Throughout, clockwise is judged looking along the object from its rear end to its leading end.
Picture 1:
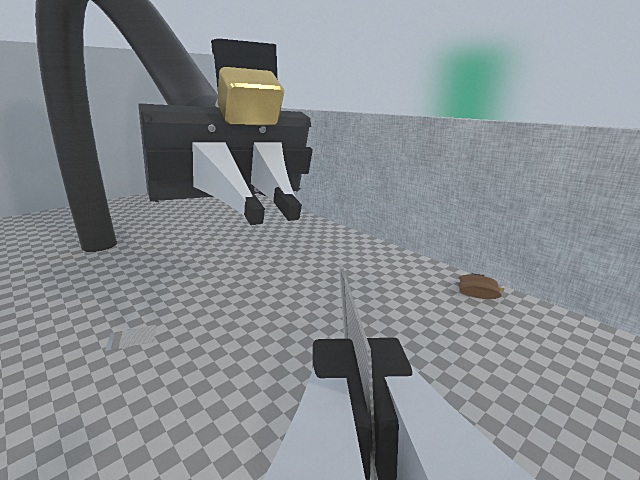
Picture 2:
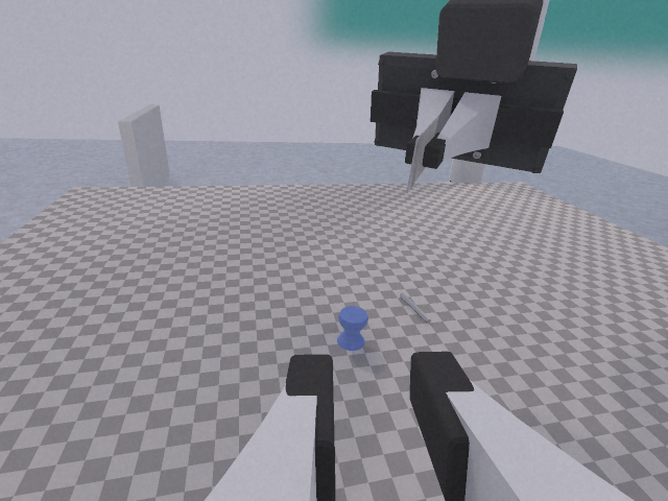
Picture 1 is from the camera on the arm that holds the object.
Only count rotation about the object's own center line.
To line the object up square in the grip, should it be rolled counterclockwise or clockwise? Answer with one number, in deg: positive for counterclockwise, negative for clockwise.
-3
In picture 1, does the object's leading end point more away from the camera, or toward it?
away
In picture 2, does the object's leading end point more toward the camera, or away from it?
toward
